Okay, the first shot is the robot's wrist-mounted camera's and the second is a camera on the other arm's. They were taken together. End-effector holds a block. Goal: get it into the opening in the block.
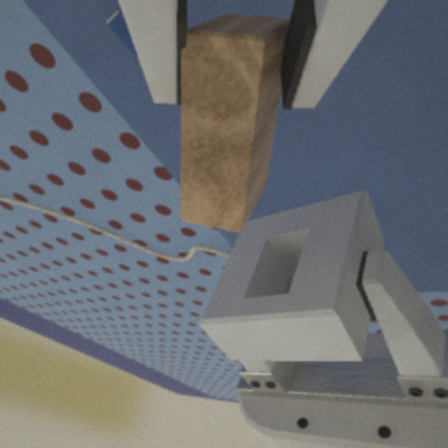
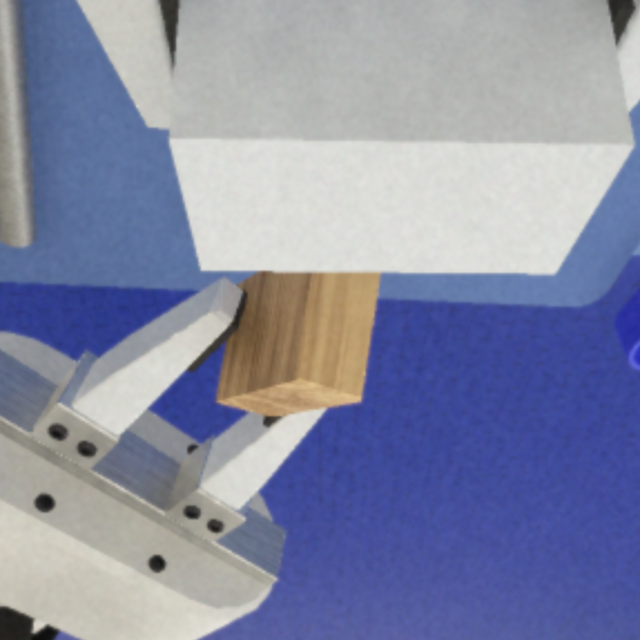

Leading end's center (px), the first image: x=226, y=202
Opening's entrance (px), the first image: x=276, y=262
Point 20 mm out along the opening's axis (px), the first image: x=249, y=216
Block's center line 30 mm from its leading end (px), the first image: x=238, y=69
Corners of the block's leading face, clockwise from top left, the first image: x=216, y=177, x=263, y=186, x=239, y=232, x=183, y=221
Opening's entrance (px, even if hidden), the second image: x=375, y=141
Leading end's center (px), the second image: x=341, y=319
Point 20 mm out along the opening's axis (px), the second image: x=363, y=231
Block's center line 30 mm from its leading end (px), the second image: x=268, y=347
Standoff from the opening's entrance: 32.5 mm
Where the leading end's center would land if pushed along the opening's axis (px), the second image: x=354, y=197
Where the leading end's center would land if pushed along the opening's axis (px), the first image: x=277, y=284
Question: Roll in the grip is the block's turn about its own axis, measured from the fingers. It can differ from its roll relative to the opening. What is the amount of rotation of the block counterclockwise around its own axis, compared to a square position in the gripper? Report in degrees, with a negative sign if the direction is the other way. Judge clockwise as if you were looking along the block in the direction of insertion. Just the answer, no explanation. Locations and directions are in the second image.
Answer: -20
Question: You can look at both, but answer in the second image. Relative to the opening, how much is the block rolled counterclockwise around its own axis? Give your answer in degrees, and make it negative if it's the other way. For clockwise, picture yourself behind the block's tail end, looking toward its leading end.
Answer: 6
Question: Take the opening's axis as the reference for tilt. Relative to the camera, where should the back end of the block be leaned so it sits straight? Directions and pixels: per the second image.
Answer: Toward the camera
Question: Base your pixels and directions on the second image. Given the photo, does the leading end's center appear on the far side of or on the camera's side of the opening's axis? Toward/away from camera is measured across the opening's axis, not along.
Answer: Camera's side
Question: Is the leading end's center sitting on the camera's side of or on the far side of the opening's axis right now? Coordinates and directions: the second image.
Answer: Camera's side
